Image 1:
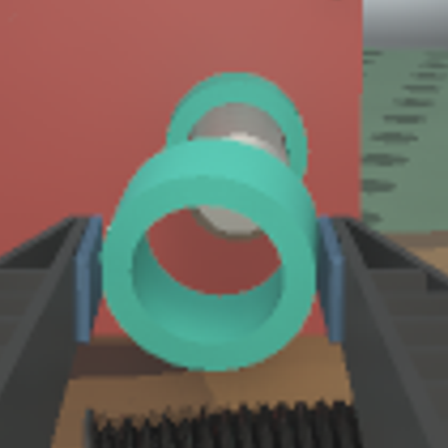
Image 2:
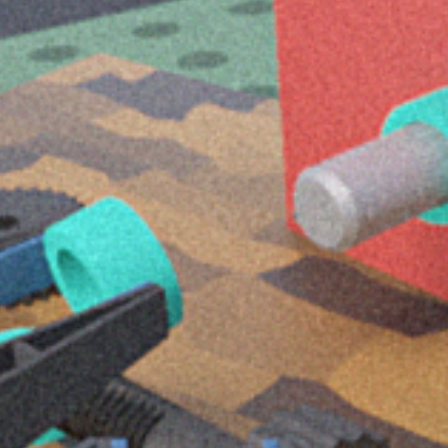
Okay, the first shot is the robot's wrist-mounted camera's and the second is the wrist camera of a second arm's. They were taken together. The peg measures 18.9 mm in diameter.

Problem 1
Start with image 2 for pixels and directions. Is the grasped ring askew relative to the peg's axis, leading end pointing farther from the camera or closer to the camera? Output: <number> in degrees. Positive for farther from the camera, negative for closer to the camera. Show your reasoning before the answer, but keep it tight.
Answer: If it were straight, the grasped ring would be seen about 60° from end-on
It's seen about 71° from end-on
Its tail end leans 71 - 60 = 11° farther from the camera, so its leading end points closer to the camera
Answer: -11

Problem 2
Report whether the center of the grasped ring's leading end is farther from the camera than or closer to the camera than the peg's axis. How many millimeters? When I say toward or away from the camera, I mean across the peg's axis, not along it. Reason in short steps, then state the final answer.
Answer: Image 2: leading end at [142, 261], peg at [318, 213]
Image 1: leading end at [217, 231], peg at [238, 191]
Let g be the gap along the axis, d the offset away from image 2's camera, and s the offset downward in image 2
s ≈ -5.7 mm
In image 2 it looks 34.2 mm out along the axis: 0.8 g + 0.6 d + 0.01 s = 34.2
In image 1 it looks -3.3 mm across the axis (right is positive): -0.87 d + 0.49 s = -3.3
Solving: g = 42.4 mm, d = 0.6 mm
Answer: farther, 0.6 mm
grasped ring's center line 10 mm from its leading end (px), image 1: [209, 265]
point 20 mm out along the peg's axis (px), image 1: [240, 221]
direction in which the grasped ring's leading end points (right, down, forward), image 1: [0.10, -0.33, 0.94]
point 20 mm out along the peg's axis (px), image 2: [244, 247]
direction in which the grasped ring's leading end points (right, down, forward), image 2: [0.81, -0.48, 0.35]
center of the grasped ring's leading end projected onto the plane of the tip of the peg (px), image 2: [305, 189]
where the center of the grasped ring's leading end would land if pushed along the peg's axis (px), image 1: [218, 165]
